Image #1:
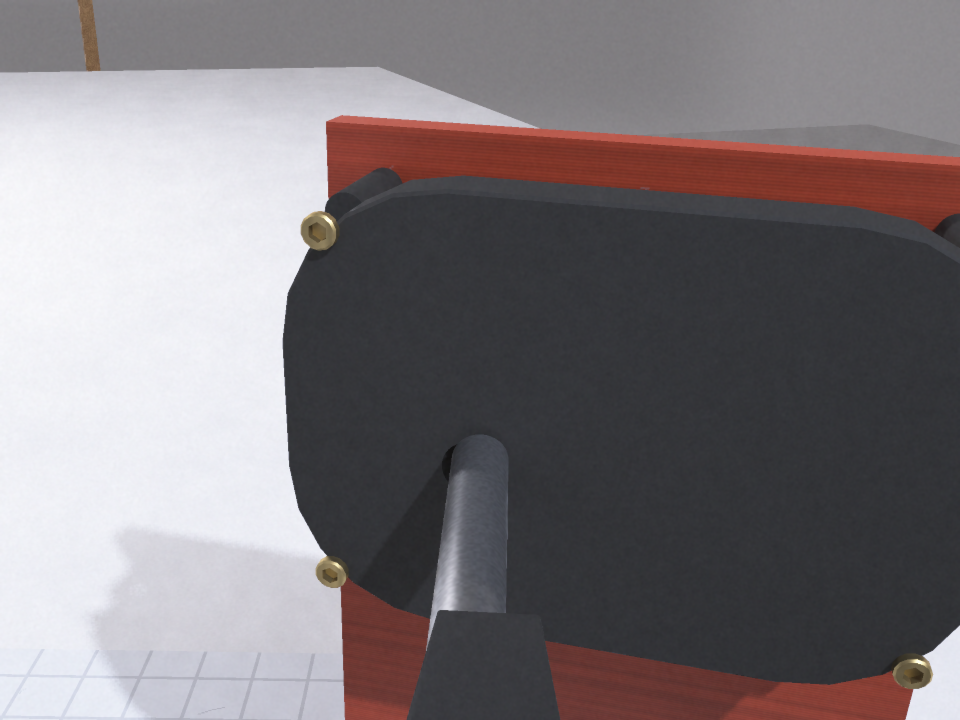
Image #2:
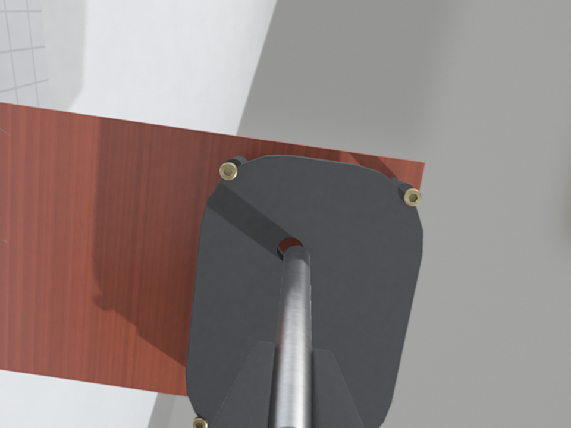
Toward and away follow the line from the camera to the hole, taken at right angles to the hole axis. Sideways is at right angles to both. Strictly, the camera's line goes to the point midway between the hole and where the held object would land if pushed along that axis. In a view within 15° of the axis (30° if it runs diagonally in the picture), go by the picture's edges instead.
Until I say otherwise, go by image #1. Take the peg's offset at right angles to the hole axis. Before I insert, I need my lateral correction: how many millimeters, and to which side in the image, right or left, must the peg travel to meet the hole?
1 mm, left
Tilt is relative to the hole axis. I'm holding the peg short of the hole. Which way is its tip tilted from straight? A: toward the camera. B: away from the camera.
B
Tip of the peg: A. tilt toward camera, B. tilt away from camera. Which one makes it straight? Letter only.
A
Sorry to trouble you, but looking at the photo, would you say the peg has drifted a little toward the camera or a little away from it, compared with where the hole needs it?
toward
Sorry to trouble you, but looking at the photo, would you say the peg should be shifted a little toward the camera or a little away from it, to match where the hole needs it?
away
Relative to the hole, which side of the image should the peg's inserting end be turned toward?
Right
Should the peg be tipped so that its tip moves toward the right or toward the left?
Its tip should move toward the right.
